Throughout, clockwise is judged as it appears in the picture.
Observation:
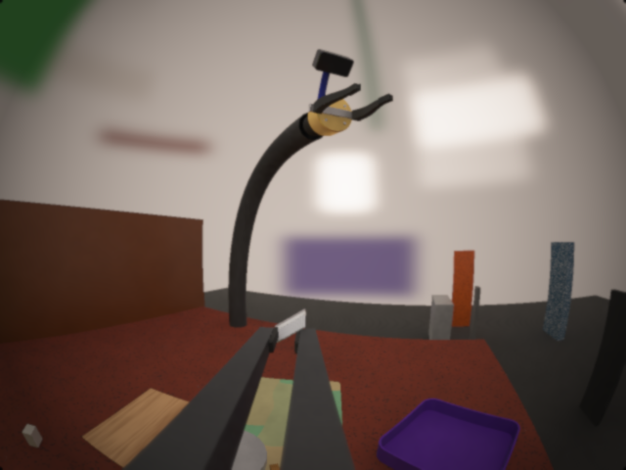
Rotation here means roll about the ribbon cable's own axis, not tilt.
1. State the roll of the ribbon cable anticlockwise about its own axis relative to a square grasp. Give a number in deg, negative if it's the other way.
+32.0
